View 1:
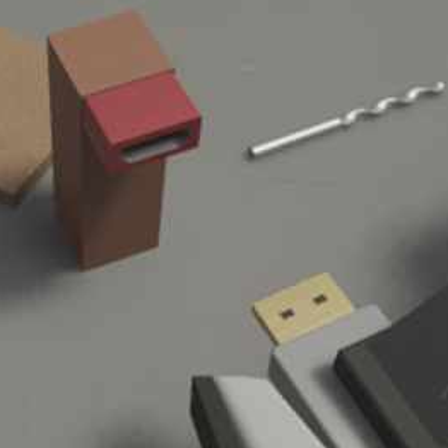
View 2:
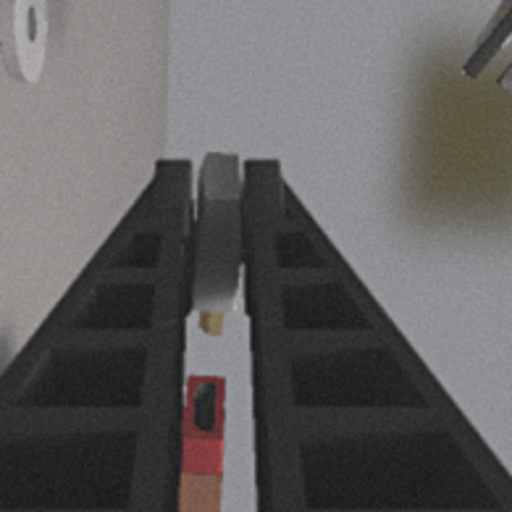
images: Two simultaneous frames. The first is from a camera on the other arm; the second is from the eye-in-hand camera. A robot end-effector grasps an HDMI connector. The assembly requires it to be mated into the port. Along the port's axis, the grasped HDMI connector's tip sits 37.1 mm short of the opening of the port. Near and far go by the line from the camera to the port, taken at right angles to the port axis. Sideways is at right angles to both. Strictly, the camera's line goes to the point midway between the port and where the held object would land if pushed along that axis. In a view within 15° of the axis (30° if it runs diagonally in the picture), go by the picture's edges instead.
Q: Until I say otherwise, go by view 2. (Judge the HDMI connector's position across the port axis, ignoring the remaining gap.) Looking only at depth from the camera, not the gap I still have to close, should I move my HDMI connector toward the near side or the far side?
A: Toward the far side.
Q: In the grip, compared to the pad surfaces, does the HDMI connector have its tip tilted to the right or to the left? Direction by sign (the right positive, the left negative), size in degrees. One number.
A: -4.0
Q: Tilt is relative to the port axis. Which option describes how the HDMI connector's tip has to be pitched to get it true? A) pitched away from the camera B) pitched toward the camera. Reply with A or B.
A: B
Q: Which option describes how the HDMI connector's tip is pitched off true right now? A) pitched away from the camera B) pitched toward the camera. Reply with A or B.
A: A
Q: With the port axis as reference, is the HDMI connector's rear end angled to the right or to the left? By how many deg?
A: right, 1.5°
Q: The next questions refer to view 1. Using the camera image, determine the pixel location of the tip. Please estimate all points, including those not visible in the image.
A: (287, 293)
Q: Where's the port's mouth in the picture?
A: (155, 146)
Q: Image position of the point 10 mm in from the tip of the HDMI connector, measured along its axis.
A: (323, 342)
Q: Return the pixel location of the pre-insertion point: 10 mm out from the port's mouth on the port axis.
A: (178, 185)
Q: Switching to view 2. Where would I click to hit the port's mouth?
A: (204, 405)
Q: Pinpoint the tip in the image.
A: (210, 309)
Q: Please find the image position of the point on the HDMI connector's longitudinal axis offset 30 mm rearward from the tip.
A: (221, 188)
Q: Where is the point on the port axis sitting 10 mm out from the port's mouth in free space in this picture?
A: (206, 377)
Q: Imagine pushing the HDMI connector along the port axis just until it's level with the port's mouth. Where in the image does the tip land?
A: (204, 428)
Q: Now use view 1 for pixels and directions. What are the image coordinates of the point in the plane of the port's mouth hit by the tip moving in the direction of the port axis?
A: (186, 135)
